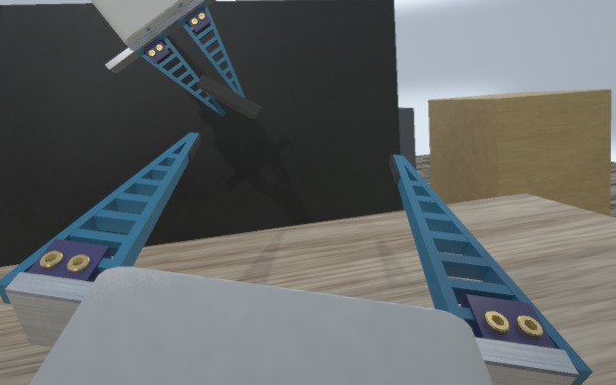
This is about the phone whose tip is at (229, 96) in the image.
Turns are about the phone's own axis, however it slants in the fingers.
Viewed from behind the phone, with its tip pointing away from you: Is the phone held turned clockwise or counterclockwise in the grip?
Clockwise
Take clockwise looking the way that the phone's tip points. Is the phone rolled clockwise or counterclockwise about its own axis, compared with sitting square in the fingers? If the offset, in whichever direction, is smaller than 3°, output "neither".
Clockwise
